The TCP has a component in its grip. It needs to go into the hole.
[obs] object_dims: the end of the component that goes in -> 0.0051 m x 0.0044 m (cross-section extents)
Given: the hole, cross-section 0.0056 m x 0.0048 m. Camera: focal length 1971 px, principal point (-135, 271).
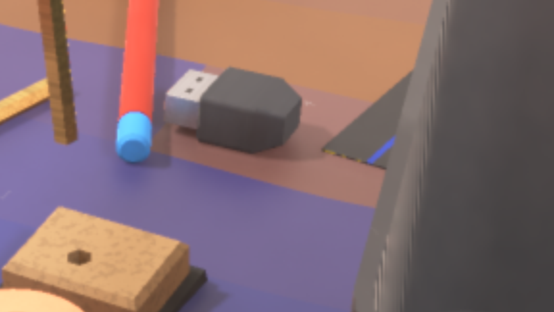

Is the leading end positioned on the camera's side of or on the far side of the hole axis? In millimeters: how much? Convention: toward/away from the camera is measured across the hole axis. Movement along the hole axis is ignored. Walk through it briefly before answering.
Leading end at (66, 138), hole at (79, 257)
Gap along the axis ≈ 30.8 mm
Pushed straight in, it lands at (69, 268)
Its miss has a component of 10.8 px towards the camera
Scale that way ≈ 3.05 px/mm
Offset = 10.8 / 3.05 = 3.5 mm
Answer: 3.5 mm to the camera's side
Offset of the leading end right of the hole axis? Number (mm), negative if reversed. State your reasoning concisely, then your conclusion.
Leading end at (66, 138), hole at (79, 257)
Gap along the axis ≈ 30.8 mm
Pushed straight in, it lands at (69, 268)
Its miss has a component of 10.1 px left
Scale that way ≈ 5.06 px/mm
Offset = 10.1 / 5.06 = 2.0 mm
Answer: -2.0
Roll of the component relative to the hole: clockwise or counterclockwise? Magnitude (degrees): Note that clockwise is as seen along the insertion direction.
Hard to tell from this view: probably between 19 deg clockwise and 11 deg counterclockwise. I'd look again from closer, or from another side.
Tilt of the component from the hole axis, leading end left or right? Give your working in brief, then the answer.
Leading end at (66, 138)
20 mm back along its center line: (56, 50)
If it were straight, that would be at (64, 46)
The difference has a component of 8.4 px left
At about 5.51 px/mm, that's 8.4 / 5.51 = 1.5 mm
Its back end leans asin(1.5 / 20) = 4° that way, so its leading end points right
Answer: Right
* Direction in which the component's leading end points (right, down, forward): [0.16, 0.75, 0.64]
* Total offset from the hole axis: 4.1 mm
